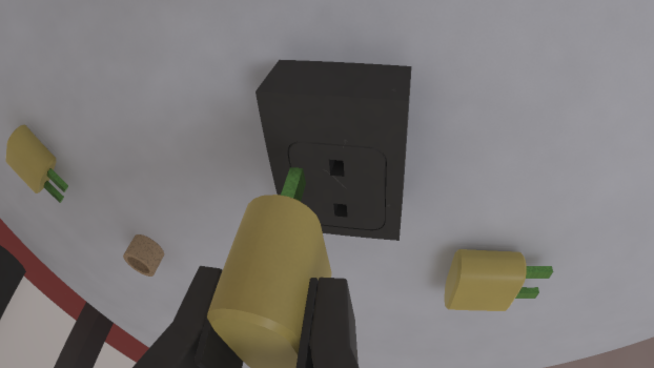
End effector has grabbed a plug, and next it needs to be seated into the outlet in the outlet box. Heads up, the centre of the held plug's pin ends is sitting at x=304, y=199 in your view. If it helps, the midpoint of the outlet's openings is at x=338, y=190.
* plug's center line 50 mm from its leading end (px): x=268, y=342
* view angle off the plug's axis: 49 degrees
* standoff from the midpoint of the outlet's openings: 15 mm
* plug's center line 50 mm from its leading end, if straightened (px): x=259, y=340
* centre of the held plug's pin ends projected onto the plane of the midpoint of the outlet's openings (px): x=314, y=169
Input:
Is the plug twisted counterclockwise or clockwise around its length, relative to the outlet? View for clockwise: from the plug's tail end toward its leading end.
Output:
counterclockwise
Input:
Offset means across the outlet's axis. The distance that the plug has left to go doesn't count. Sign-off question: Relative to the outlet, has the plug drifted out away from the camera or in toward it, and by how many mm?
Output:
In toward the camera, 7 mm
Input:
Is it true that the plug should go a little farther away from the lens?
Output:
Yes
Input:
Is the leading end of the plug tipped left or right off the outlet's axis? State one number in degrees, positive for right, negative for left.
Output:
-3
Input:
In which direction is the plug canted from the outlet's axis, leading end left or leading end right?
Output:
left
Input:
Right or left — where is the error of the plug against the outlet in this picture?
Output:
Left
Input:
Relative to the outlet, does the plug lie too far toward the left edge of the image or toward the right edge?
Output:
It lies too far toward the left edge.
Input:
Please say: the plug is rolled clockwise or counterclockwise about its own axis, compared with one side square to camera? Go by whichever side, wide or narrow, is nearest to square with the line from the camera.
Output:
counterclockwise
